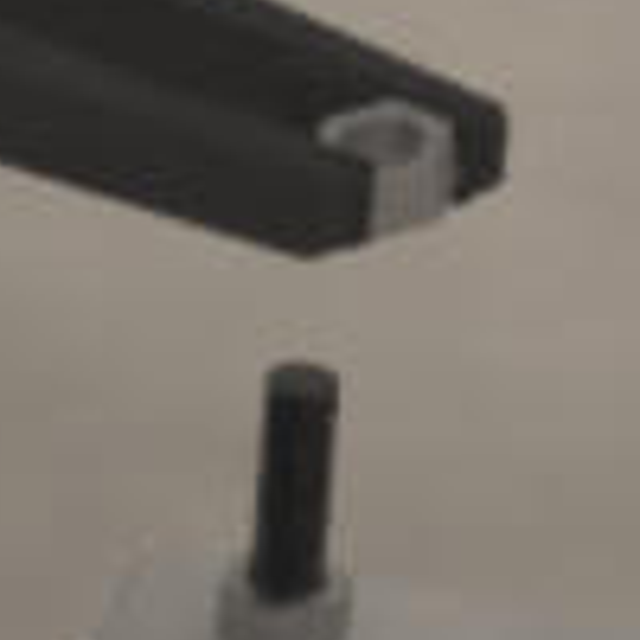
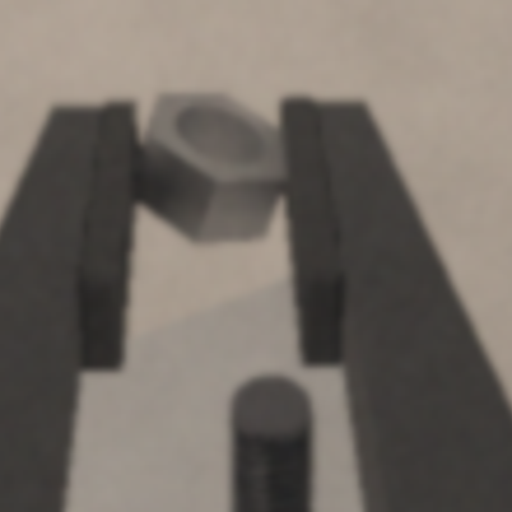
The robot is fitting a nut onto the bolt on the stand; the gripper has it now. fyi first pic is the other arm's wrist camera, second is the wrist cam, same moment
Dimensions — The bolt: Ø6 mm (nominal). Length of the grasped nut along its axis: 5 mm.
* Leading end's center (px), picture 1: (387, 199)
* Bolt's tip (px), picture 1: (302, 377)
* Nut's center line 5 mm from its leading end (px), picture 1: (379, 144)
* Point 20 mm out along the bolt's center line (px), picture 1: (322, 132)
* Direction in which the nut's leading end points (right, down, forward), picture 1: [0.14, 0.77, 0.62]
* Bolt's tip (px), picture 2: (271, 403)
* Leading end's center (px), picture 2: (198, 197)
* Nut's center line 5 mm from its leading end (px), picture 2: (220, 135)
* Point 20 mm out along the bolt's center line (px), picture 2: (271, 145)
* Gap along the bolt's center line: 14.3 mm
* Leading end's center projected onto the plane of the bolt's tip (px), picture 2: (201, 374)
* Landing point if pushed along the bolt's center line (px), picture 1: (372, 370)
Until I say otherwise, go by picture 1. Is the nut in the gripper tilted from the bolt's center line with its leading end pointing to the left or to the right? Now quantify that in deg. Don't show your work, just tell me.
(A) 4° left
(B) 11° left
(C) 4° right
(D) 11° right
D
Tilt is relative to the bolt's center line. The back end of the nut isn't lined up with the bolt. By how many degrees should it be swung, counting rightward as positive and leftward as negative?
+11°
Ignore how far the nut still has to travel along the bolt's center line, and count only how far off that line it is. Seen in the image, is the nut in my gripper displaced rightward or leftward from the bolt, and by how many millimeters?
Rightward, 5.2 mm
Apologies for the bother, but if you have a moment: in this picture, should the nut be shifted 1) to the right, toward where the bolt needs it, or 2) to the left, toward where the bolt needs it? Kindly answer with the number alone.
2
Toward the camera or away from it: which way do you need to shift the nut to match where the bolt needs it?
Toward
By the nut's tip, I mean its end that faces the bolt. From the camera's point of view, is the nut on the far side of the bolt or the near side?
The far side
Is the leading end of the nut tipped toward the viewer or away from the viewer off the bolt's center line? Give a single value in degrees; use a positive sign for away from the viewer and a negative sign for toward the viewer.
+15
